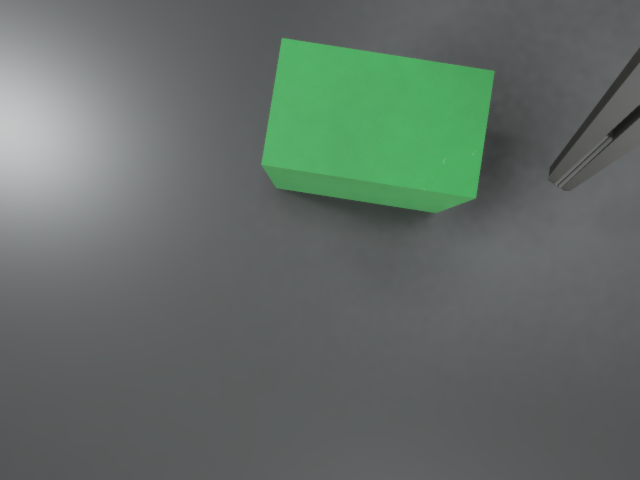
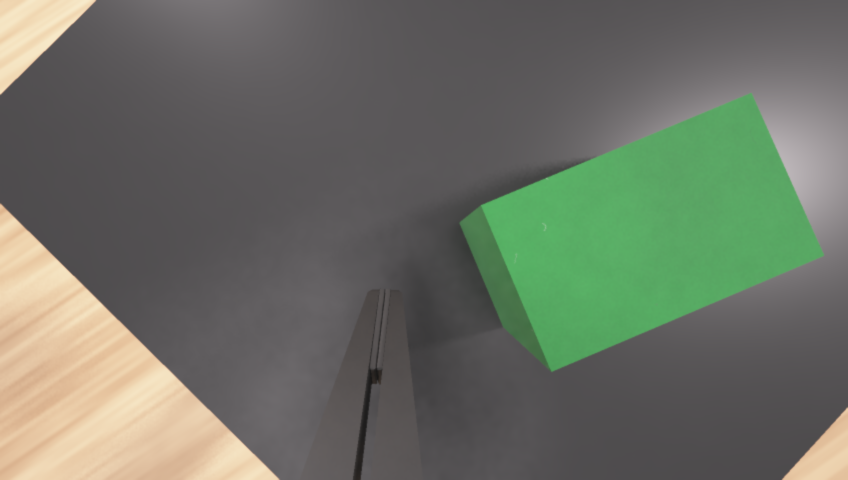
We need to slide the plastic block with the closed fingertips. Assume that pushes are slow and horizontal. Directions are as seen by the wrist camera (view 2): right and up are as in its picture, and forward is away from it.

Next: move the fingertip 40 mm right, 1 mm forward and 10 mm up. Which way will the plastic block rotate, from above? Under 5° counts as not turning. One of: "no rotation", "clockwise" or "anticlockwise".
no rotation
